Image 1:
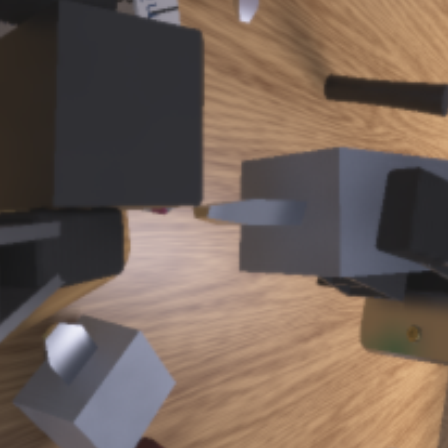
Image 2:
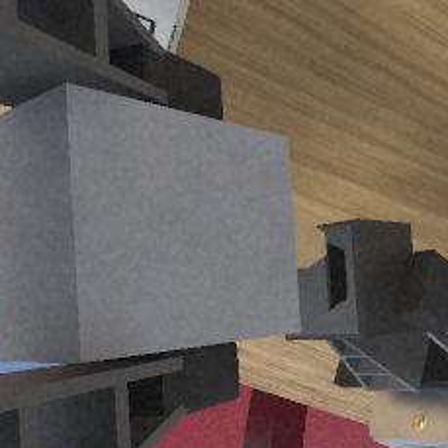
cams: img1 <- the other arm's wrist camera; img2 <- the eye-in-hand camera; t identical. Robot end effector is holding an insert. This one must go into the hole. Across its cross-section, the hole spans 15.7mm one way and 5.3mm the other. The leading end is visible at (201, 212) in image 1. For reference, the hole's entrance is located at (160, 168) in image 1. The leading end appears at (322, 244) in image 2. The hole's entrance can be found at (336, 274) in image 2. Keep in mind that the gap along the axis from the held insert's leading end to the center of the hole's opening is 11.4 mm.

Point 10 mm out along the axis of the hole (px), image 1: (211, 170)
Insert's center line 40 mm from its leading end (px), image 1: (354, 215)
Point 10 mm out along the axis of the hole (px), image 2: (304, 275)
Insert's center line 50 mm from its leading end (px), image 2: (71, 235)
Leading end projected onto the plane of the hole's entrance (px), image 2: (357, 245)
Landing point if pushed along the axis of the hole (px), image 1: (142, 213)
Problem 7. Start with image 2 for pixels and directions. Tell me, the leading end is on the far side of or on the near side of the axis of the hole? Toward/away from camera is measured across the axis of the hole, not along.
Near side
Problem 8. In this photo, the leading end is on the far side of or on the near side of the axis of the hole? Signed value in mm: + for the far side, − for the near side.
-7.0
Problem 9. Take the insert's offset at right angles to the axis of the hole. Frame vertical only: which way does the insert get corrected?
Toward the bottom
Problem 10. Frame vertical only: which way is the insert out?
Toward the top
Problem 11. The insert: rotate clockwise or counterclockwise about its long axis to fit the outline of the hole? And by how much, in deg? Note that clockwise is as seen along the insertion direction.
0 degrees
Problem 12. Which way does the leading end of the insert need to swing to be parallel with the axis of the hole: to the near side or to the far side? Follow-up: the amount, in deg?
Near side, 1 degree
